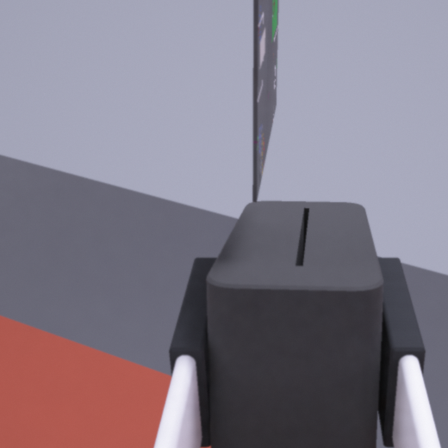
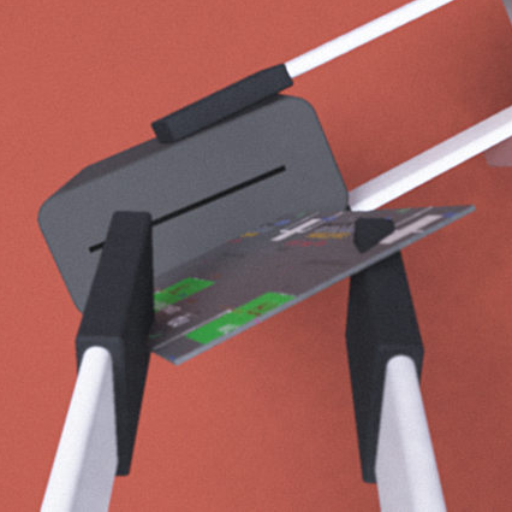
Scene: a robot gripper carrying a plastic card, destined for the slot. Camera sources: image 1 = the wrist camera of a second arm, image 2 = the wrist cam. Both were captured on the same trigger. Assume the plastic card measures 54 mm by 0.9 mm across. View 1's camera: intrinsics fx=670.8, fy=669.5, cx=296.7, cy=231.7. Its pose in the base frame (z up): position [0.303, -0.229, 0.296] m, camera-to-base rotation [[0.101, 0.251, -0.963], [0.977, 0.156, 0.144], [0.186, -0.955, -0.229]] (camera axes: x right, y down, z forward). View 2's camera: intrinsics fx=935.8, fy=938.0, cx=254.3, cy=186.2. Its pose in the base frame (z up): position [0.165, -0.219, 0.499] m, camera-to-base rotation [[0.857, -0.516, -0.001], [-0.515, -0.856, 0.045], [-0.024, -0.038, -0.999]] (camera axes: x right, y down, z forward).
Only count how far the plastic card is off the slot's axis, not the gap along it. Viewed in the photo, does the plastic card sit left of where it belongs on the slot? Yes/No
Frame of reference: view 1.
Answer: Yes
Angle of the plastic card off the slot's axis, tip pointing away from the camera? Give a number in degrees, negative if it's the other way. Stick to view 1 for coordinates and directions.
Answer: +17
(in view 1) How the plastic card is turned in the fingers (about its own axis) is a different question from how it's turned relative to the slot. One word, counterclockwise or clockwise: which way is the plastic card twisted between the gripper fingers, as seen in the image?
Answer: counterclockwise
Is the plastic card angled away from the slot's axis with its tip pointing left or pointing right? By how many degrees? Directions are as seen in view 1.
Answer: left, 1°
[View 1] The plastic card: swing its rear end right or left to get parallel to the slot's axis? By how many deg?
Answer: left, 1°
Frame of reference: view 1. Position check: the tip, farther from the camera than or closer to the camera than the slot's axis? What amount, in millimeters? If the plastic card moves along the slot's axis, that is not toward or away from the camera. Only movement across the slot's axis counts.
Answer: farther, 4.2 mm
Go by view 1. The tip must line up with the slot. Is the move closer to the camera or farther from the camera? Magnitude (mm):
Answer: closer, 4.2 mm
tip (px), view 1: x=266, y=147
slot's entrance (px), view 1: x=303, y=232
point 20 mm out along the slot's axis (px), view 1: x=304, y=149
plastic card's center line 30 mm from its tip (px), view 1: x=268, y=21
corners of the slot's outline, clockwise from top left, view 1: x=303, y=208, x=309, y=208, x=303, y=264, x=295, y=264
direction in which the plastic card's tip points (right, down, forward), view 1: [-0.04, 0.85, 0.53]
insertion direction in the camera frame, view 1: [-0.01, 0.97, 0.25]
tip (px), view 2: x=188, y=262
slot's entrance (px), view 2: x=187, y=209
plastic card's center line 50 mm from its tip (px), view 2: x=257, y=271
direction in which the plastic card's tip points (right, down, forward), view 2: [-0.32, 0.05, 0.95]
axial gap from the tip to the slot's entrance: 19.9 mm
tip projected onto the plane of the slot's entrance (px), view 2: x=188, y=247
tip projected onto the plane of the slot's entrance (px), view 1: x=266, y=227
